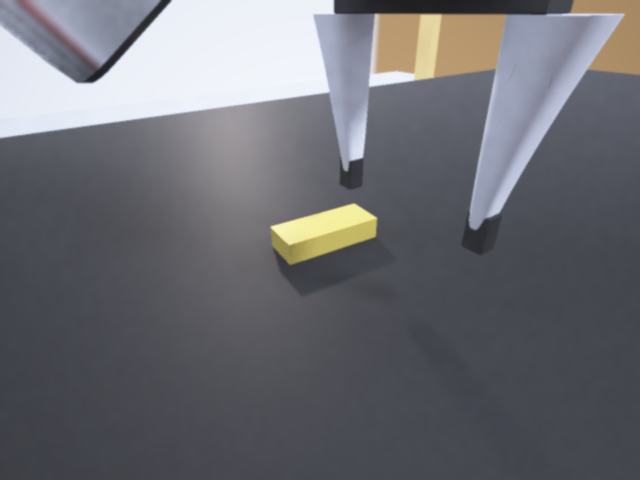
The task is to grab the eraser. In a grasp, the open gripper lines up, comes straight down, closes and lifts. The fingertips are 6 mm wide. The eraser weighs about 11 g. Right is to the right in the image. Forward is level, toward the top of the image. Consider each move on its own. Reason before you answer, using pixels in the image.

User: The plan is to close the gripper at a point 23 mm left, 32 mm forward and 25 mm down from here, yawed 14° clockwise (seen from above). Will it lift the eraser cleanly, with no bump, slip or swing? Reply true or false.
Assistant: Open fingertips: [324, 203] and [375, 257]
Their height above the table: 7 mm
Way in: clear.
The fingers overlap it by 5 mm from their tips.
Width at the pads: 21 mm
Once gripped, the pads press on it about 5° from head-on.
Weight: about 11 g
Center of mass: [324, 231], 13 mm horizontally from the middle of where it's gripped
The pads can hold that.
Answer: true

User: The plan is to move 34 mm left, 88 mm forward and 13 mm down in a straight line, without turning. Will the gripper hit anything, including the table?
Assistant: Path of the gripper's tip: [404, 211] to [326, 170]
Height above the table: 32 mm to 19 mm
Nothing is in the way.
Answer: No.

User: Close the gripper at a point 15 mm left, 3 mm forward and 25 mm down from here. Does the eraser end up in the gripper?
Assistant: Open fingertips: [327, 229] and [419, 289]
Their height above the table: 7 mm
Way in: a finger hits the eraser at [332, 218].
Answer: No

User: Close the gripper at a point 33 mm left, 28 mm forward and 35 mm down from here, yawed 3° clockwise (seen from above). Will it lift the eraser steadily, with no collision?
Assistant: Open fingertips: [300, 222] and [367, 274]
Their height above the table: -3 mm
Way in: a finger hits the table at [287, 215].
Answer: No

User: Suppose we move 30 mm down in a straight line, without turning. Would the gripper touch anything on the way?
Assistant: Path of the gripper's tip: [404, 211] to [398, 266]
Height above the table: 32 mm to 2 mm
After 21 mm, a finger hits the eraser at [359, 221].
Answer: Yes.

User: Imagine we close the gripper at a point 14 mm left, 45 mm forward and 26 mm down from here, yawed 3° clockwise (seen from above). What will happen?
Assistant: Open fingertips: [330, 197] and [401, 241]
Their height above the table: 6 mm
Way in: clear.
The fingers overlap it by 5 mm from their tips.
Width at the pads: 20 mm
Once gripped, the pads press on it head-on.
Weight: about 11 g
Center of mass: [324, 231], 26 mm horizontally from the middle of where it's gripped
The pads can hold that.
Answer: It's held firmly, and lifts cleanly.
